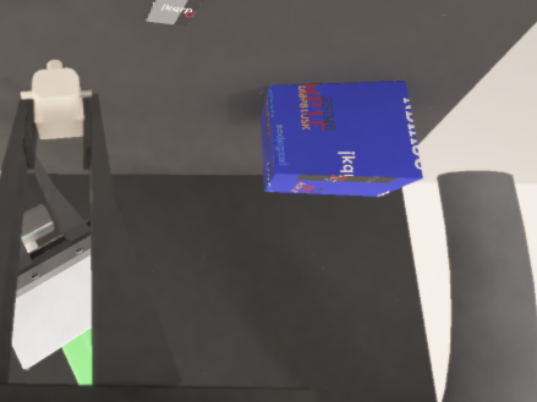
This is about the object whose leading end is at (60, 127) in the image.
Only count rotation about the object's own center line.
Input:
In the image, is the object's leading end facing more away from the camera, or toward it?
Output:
Away

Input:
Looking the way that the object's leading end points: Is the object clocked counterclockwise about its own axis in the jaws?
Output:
Yes
